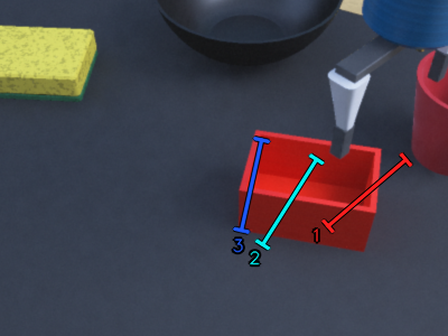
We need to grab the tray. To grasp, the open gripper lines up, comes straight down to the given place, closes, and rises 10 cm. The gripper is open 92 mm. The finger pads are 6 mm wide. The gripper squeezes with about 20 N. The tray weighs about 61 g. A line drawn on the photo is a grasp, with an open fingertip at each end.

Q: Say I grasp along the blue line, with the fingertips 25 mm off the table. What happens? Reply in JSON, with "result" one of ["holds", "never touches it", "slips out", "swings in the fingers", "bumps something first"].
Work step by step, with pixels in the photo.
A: Open fingertips: [241, 230] and [261, 139]
Way in: clear.
The fingers overlap it by 21 mm from their tips.
Width at the pads: 61 mm
Once gripped, the pads press on it head-on.
Weight: about 61 g
Center of mass: [308, 193], 43 mm horizontally from the middle of where it's gripped
The pads can hold that.
Answer: {"result": "holds"}
